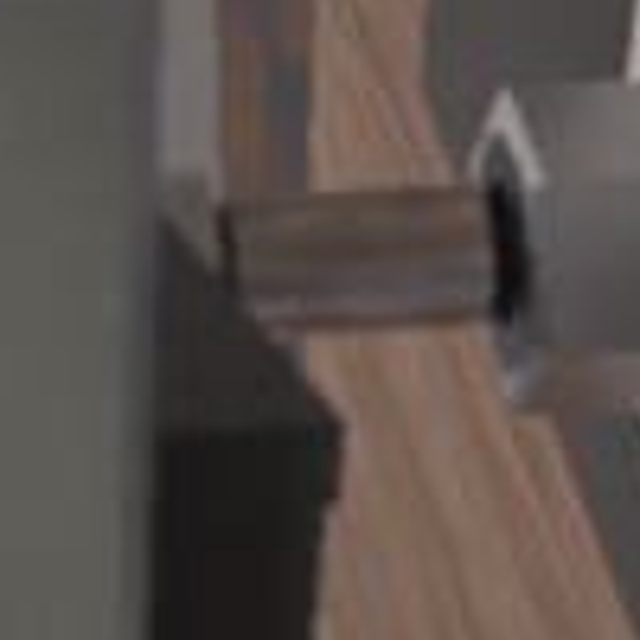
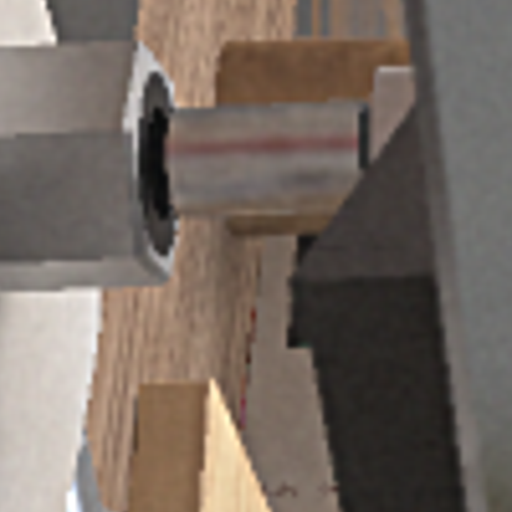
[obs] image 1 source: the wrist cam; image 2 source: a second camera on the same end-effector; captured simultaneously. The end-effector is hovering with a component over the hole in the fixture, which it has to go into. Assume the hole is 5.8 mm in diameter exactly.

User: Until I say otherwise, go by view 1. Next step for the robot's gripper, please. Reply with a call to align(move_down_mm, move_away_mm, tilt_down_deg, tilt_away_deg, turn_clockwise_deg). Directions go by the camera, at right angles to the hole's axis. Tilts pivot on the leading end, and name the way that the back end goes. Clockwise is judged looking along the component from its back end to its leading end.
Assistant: align(0.0, 0.0, 0, 0, 0)

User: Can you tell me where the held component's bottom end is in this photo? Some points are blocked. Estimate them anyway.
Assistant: x=497, y=253

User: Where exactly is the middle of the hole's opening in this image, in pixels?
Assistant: x=502, y=253

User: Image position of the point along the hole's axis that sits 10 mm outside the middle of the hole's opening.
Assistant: x=237, y=266

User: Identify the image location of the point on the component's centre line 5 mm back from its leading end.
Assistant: x=365, y=261

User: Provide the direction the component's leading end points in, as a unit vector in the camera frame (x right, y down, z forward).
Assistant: [1.00, -0.06, -0.05]

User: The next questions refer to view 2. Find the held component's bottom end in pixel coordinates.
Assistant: x=162, y=163

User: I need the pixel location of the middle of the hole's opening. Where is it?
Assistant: x=159, y=164

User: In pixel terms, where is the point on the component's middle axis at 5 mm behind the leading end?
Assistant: x=262, y=159

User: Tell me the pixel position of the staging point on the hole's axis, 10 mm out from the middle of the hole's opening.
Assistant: x=359, y=154

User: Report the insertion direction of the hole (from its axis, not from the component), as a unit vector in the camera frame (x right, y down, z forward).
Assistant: [-1.00, 0.05, 0.05]

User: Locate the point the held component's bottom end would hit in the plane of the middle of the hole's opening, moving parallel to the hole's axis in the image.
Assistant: x=159, y=164

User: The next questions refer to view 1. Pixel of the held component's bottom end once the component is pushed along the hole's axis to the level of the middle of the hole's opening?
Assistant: x=502, y=253
